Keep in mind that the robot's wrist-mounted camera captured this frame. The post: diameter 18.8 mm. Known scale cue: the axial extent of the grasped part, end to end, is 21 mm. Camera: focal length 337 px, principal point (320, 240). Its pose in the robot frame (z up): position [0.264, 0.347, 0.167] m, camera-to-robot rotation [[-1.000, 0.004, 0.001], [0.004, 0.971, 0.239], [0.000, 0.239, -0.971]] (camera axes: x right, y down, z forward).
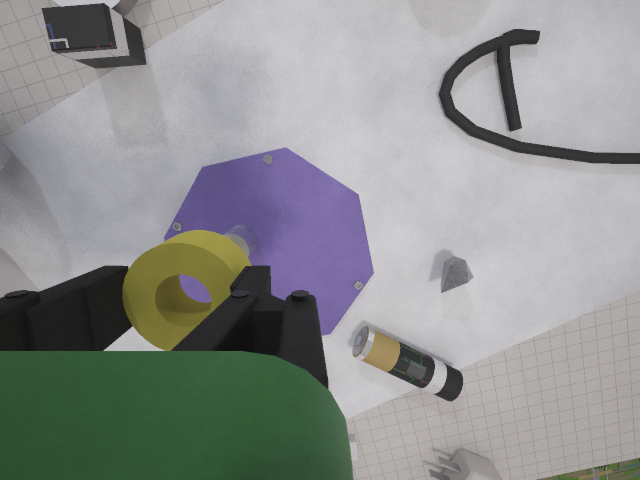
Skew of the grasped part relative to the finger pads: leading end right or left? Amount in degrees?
0°
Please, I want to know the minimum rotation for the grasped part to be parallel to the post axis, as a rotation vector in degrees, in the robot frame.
[0, 0, 0]
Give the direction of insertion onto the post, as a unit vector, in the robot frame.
[0.00, 0.00, -1.00]
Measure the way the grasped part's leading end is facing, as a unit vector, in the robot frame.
[0.00, 0.01, -1.00]
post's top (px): (231, 251)
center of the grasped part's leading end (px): (203, 280)
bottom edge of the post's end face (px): (232, 267)
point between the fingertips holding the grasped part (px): (189, 295)
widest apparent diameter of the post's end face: 36 px
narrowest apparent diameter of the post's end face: 33 px
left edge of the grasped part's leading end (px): (152, 280)
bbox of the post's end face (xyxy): [214, 234, 248, 267]
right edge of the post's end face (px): (248, 251)
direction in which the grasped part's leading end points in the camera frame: [0.00, -0.23, 0.97]
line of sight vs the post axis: 21°
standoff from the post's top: 44 mm
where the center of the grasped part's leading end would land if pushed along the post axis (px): (231, 251)
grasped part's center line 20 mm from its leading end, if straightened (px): (184, 300)
